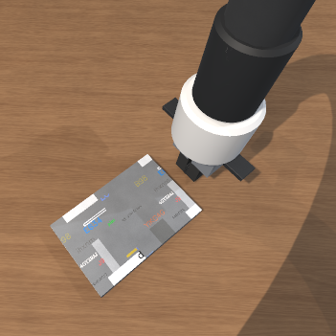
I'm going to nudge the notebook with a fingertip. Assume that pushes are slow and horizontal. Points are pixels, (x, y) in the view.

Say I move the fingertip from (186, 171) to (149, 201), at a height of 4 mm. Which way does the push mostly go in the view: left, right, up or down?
left

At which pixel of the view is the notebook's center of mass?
(126, 219)

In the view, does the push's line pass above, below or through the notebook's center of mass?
Through it

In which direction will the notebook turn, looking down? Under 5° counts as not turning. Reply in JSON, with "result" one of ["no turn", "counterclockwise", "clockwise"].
{"result": "no turn"}
